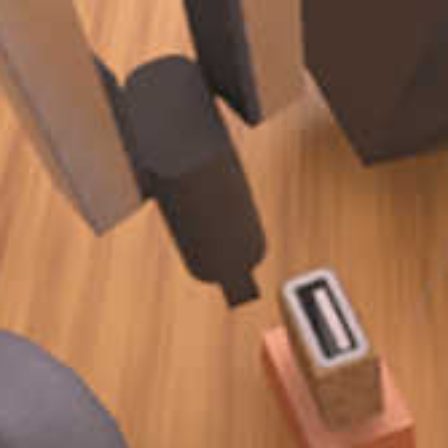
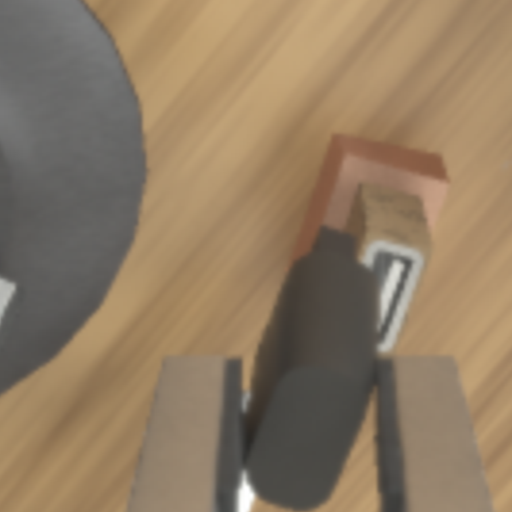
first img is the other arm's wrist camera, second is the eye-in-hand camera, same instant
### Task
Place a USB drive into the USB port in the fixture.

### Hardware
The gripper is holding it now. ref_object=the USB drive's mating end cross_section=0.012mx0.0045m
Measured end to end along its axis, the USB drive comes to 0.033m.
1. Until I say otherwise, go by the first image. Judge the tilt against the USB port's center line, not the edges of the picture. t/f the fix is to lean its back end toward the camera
false

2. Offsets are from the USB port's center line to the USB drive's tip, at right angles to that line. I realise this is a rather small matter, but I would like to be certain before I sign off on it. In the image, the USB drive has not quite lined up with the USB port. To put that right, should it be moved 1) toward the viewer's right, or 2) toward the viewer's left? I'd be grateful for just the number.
1

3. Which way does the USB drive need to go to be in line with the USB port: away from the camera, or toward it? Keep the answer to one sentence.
It needs to go toward the camera.

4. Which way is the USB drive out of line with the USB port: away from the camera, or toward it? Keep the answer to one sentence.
It is out of line away from the camera.

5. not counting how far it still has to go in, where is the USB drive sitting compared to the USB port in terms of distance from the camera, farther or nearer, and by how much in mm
farther, 4 mm

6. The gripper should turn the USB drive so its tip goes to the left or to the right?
So the tip goes to the left.

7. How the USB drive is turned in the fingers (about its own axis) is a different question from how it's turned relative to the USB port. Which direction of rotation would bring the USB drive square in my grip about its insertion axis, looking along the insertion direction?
Counterclockwise

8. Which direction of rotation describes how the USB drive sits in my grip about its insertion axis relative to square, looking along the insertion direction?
Clockwise
